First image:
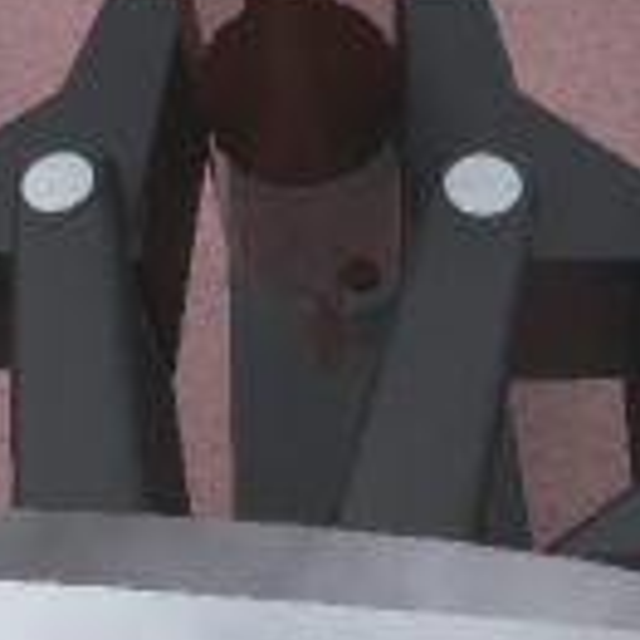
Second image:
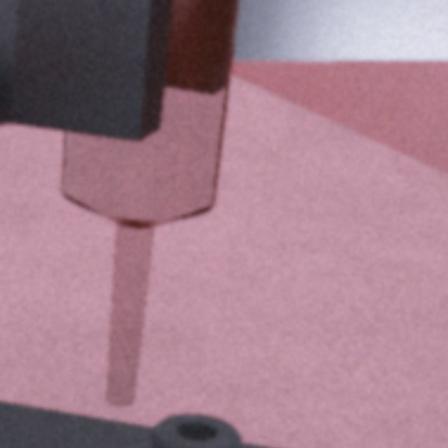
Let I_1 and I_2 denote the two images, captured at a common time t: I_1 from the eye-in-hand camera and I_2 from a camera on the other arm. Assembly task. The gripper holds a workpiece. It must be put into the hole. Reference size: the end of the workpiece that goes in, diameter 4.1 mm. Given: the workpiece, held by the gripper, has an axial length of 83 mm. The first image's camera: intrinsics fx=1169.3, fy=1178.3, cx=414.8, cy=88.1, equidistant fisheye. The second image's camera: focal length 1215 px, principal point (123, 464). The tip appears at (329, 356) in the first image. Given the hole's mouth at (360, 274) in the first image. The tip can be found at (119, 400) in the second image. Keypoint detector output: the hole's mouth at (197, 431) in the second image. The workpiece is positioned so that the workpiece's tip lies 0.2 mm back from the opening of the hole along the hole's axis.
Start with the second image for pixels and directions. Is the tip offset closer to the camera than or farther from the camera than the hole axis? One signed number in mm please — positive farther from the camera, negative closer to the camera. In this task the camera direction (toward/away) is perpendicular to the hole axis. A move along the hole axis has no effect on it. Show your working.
The second image: tip at (119, 400), hole at (197, 431)
The first image: tip at (329, 356), hole at (360, 274)
Let g be the gap along the axis, d the offset away from the second image's camera, and s the offset to the right in the second image
s ≈ -8.9 mm
In the second image it looks 2.6 mm out along the axis: 0.9 g + 0.44 d + 0.02 s = 2.6
In the first image it looks -4.2 mm across the axis (right is positive): -0.98 d - 0.18 s = -4.2
Solving: g = 0.2 mm, d = 5.9 mm
=> 5.9

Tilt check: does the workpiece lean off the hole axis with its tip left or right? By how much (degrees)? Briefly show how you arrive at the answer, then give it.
Tip at (119, 400)
20 mm back along its center line: (135, 230)
If it were straight, that would be at (130, 228)
The difference has a component of 4.6 px right
At about 9.44 px/mm, that's 4.6 / 9.44 = 0.5 mm
Its top leans asin(0.5 / 20) = 1° that way, so its tip points left
=> left, 1 degree

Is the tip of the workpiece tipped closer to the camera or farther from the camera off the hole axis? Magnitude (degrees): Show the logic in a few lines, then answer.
If it were straight, the workpiece would be seen about 65° from end-on
It's seen about 63° from end-on
Its top leans 65 - 63 = 2° closer to the camera, so its tip points farther from the camera
=> farther, 2 degrees

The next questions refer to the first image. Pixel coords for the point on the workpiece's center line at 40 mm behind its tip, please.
(299, 97)

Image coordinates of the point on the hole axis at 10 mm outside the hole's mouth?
(354, 222)

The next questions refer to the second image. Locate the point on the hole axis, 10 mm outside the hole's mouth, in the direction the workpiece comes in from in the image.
(205, 346)

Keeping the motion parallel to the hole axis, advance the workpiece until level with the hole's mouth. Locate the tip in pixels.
(119, 402)

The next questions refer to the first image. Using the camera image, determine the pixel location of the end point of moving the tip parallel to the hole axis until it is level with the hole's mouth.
(329, 357)

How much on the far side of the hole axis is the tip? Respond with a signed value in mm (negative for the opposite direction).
-9.7

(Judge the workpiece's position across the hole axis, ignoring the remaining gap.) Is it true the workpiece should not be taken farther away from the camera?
No
